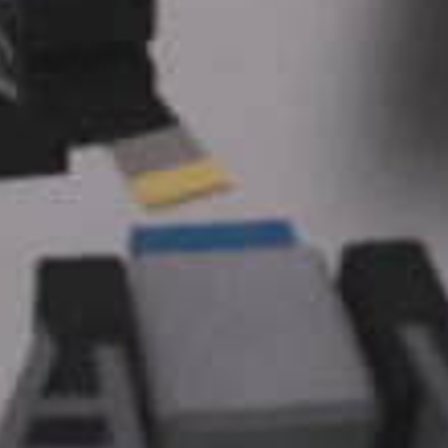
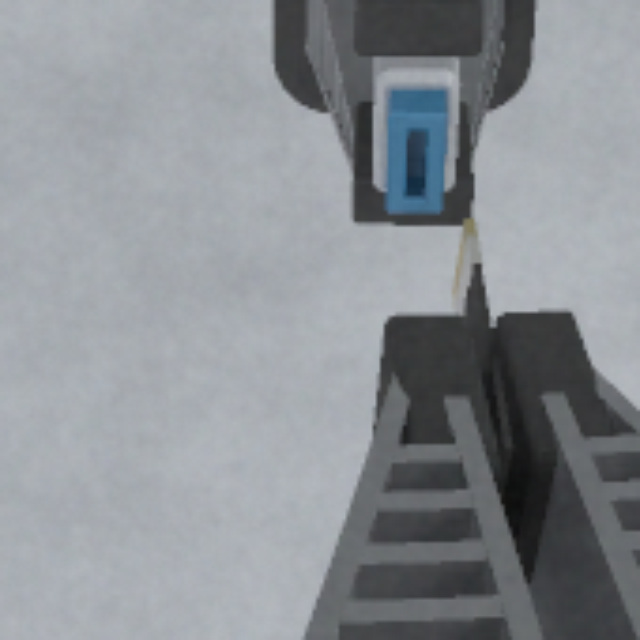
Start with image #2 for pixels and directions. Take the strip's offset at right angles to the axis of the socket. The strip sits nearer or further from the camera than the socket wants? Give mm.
Further, 1.2 mm.
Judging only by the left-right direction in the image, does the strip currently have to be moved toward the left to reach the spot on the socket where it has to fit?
Yes
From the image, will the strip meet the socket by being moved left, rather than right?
Yes
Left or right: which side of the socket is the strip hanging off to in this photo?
right
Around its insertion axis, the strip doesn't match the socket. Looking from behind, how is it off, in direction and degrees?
Clockwise by 6.2°
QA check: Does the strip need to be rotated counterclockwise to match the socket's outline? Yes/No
Yes
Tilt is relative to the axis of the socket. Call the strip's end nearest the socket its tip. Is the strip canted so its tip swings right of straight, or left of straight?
Left
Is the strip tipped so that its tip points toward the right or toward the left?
Its tip points toward the left.
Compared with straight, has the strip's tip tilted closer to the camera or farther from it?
Farther from the camera.
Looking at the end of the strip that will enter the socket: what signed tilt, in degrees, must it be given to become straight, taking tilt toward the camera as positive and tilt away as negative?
13.7°
